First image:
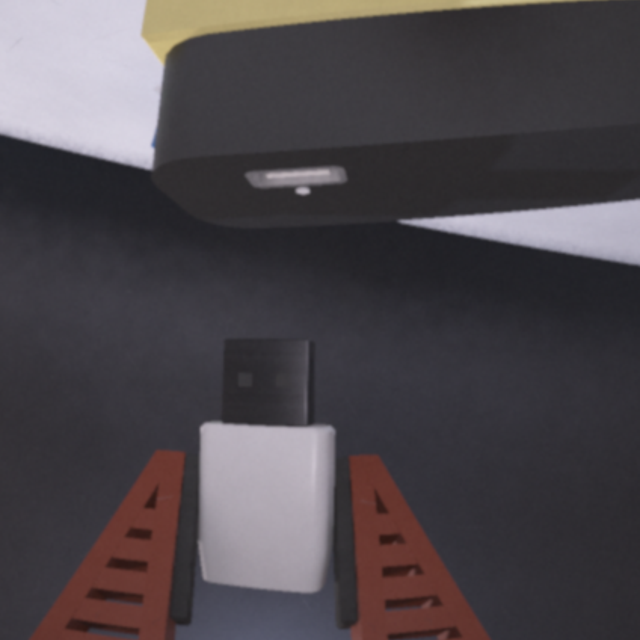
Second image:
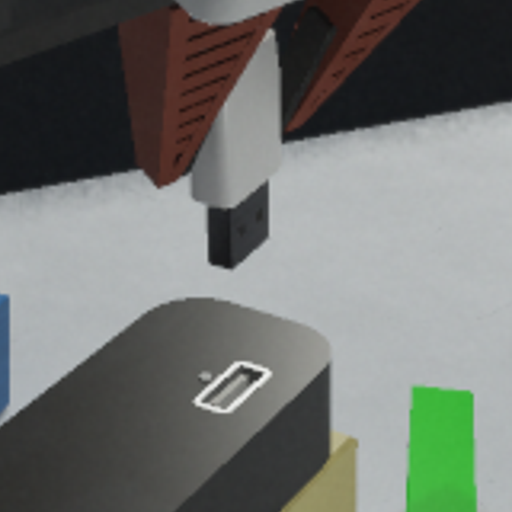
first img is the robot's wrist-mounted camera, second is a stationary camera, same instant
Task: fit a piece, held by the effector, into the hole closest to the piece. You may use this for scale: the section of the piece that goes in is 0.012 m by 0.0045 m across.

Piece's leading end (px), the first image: (269, 340)
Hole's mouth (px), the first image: (296, 177)
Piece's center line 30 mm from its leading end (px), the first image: (265, 549)
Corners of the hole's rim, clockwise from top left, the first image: (250, 173), (336, 168), (341, 180), (259, 185)
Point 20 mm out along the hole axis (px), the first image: (295, 312)
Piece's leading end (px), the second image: (239, 251)
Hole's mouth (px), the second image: (232, 387)
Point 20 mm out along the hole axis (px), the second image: (228, 282)
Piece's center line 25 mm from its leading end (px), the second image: (234, 106)
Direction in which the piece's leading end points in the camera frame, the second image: [0.02, 0.84, 0.54]
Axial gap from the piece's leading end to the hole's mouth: 24 mm
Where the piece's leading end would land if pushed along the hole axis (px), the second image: (244, 376)
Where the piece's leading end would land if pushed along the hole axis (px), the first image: (273, 179)

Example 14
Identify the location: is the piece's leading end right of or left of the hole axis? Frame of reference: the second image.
Right

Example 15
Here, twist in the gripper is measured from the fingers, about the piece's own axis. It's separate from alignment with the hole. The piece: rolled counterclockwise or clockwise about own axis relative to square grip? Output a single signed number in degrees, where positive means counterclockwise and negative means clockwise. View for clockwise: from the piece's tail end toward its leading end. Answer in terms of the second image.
15.8

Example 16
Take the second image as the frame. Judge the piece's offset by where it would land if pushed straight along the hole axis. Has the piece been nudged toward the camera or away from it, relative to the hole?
Away from it

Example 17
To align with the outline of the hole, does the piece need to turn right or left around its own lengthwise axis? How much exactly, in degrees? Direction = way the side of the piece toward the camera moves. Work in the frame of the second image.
Left, 2.4°

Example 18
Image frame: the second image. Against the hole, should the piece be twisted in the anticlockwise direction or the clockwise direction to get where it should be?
clockwise
